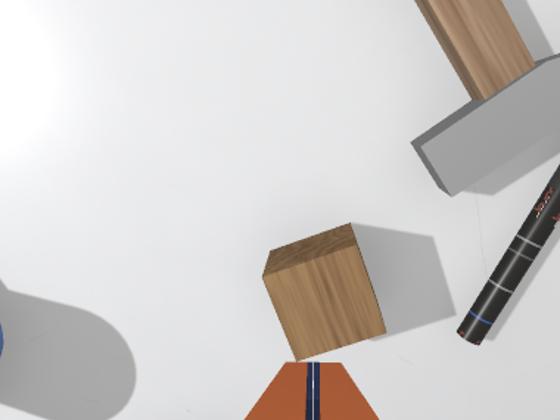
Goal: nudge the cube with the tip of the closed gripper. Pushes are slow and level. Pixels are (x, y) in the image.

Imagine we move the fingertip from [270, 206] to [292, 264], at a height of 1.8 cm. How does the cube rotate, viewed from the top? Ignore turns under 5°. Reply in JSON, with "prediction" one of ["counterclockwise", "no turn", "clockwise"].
{"prediction": "counterclockwise"}
